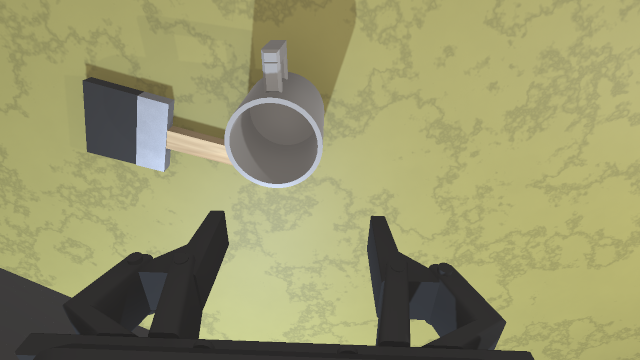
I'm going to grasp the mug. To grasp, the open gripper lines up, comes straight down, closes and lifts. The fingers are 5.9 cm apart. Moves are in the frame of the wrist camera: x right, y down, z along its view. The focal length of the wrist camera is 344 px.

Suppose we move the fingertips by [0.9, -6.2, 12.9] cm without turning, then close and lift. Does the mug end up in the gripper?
Yes.
